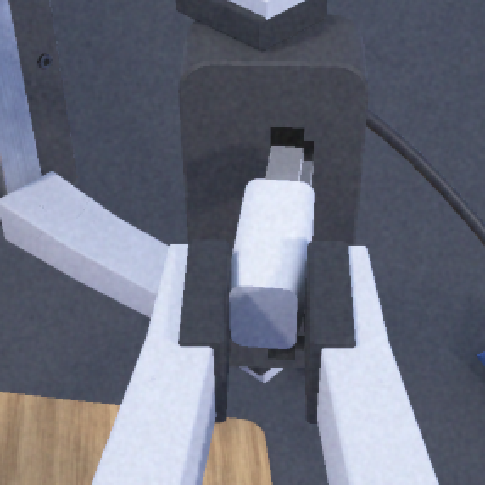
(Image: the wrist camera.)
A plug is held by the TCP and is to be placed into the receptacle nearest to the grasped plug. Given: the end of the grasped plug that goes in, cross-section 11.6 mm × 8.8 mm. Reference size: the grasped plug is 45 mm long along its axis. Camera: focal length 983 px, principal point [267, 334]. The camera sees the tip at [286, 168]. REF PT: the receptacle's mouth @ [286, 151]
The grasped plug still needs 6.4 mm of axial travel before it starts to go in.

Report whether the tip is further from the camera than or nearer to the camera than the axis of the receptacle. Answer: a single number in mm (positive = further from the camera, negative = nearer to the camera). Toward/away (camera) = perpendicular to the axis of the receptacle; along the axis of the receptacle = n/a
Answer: 0
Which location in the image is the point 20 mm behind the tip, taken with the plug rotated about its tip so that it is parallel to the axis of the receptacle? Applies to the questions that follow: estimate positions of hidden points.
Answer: [287, 228]
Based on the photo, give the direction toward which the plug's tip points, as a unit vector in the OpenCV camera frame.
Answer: [0.11, -0.72, 0.69]
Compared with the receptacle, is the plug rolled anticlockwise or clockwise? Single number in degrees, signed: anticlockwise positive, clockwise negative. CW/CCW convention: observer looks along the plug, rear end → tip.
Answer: 0
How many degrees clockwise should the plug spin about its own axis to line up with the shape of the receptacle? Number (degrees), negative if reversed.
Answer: 0
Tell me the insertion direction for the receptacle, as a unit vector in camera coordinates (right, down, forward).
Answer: [0.01, -0.71, 0.71]
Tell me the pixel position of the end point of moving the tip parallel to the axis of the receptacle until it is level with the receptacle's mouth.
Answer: [286, 151]
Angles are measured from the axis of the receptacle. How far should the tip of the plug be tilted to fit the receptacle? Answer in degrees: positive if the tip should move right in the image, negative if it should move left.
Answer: -6°
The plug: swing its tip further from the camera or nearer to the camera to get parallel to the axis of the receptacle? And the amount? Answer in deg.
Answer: 1 deg further
